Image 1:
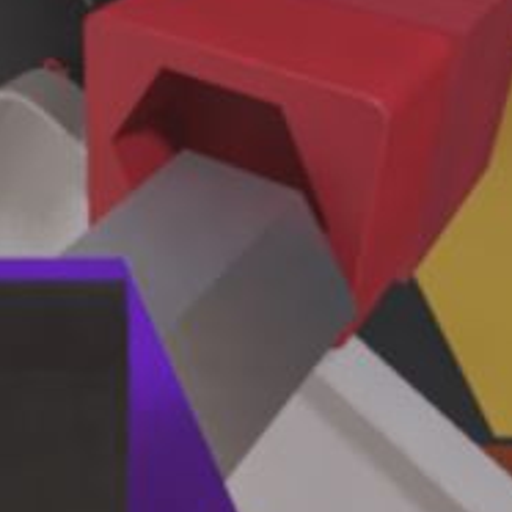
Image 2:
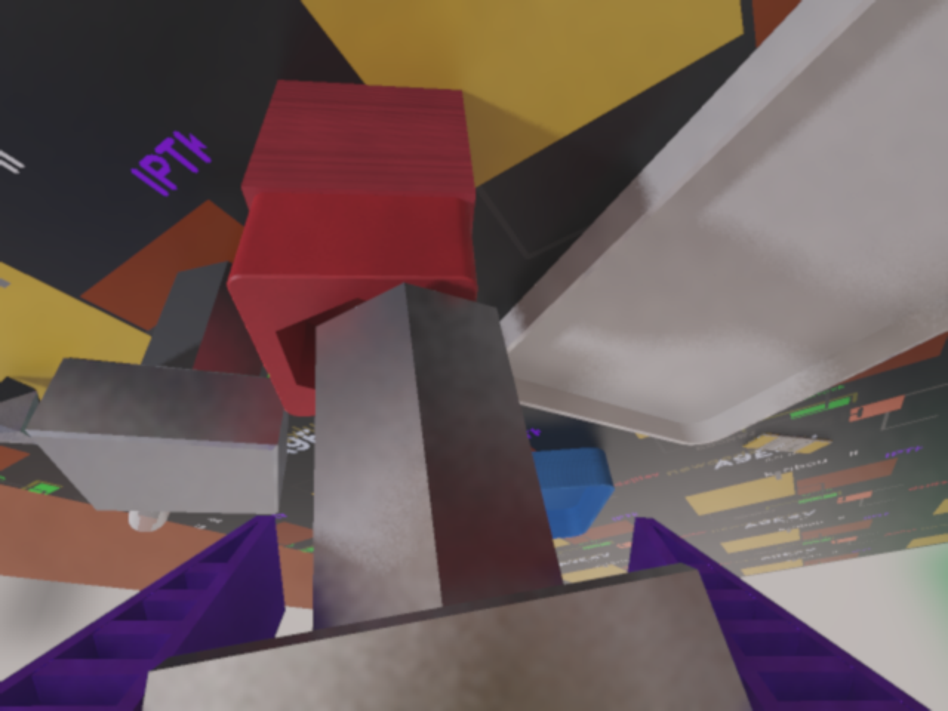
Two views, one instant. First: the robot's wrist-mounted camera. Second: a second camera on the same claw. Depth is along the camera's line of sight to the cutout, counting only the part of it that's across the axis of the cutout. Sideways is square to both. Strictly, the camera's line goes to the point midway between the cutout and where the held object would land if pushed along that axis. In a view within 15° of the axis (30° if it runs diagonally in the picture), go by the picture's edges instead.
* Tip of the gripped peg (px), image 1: (242, 258)
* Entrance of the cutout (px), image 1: (211, 182)

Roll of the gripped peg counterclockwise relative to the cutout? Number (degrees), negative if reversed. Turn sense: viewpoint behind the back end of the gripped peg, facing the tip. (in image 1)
3

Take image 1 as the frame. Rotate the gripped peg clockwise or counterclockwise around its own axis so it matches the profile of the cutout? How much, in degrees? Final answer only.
3 degrees clockwise
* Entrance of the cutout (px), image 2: (367, 359)
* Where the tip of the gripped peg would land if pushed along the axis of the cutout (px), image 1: (249, 251)
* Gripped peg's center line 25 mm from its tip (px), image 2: (425, 465)

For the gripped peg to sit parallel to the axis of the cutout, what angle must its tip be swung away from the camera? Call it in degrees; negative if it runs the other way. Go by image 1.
6

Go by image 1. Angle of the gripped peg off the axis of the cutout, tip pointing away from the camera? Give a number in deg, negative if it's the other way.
-6
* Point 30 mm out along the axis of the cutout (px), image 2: (358, 497)
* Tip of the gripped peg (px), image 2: (412, 346)
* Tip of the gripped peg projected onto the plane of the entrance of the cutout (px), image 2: (412, 337)
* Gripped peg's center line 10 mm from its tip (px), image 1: (203, 297)
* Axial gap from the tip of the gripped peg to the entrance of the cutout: 2 mm
